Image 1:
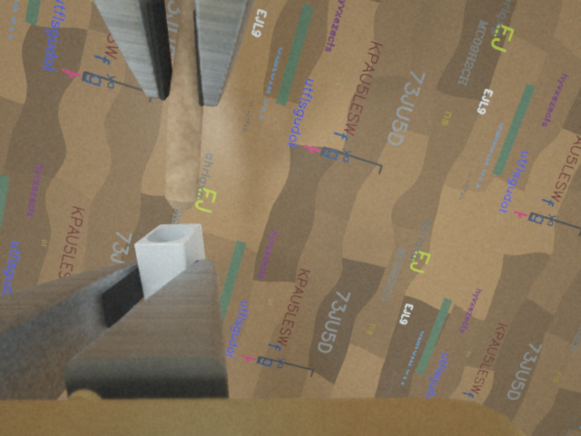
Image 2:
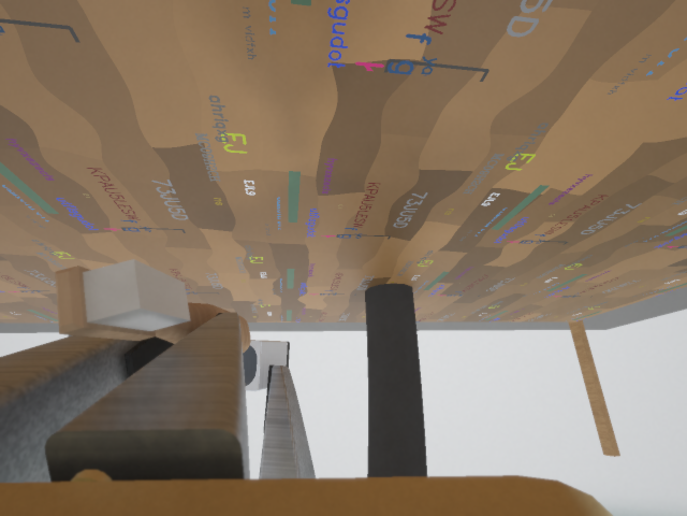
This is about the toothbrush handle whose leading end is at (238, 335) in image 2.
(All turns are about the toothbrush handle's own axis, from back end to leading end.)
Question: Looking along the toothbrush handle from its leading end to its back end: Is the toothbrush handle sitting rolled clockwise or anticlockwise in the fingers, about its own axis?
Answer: Clockwise
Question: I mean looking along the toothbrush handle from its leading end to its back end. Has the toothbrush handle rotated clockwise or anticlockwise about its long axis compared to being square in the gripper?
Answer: Clockwise
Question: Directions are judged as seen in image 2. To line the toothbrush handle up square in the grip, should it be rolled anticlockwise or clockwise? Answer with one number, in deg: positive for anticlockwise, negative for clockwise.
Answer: -14
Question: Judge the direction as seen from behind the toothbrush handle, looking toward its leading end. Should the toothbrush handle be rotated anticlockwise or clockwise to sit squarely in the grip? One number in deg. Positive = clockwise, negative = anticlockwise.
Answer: +14
